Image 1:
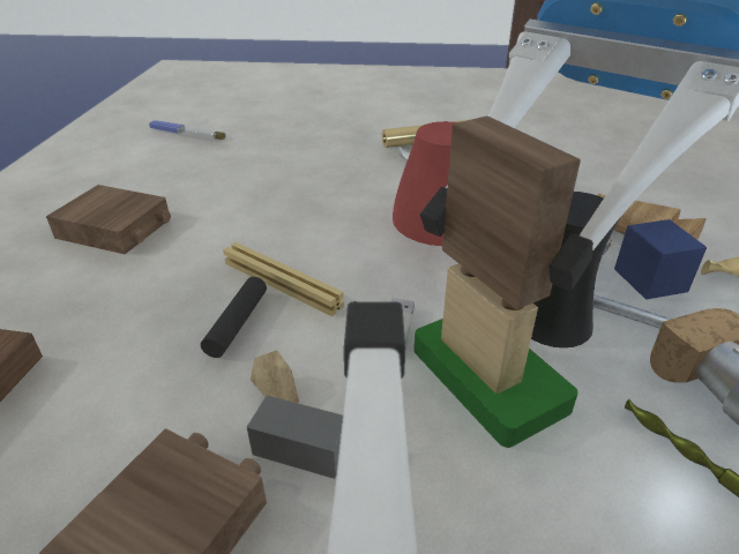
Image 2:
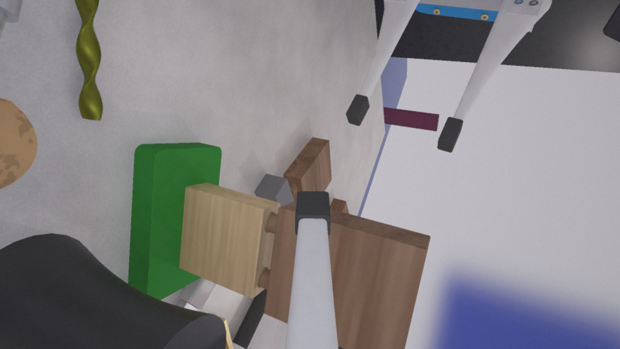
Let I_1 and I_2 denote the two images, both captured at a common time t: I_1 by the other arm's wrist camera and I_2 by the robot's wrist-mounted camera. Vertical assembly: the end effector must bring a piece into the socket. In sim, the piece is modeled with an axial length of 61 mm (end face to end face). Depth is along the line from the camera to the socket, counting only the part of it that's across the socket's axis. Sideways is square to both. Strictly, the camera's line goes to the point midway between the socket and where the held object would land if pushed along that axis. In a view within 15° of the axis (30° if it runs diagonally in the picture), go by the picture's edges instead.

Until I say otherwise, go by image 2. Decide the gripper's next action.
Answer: It's lined up and straight, so guide it straight in.
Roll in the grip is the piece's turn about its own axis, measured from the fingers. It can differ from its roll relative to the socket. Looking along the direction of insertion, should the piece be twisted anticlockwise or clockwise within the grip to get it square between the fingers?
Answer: anticlockwise
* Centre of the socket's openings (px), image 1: (490, 286)
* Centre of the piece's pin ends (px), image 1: (490, 285)
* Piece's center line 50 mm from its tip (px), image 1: (508, 170)
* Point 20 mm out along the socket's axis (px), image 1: (497, 243)
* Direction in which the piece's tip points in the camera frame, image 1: [0.01, 0.81, 0.59]
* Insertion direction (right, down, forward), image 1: [0.00, 0.81, 0.59]
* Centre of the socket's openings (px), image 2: (266, 250)
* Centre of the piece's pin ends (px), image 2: (267, 250)
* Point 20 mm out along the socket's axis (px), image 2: (309, 265)
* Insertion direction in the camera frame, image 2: [-0.90, -0.21, 0.38]
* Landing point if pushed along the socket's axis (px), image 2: (266, 250)
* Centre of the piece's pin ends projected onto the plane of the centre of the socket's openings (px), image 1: (490, 286)
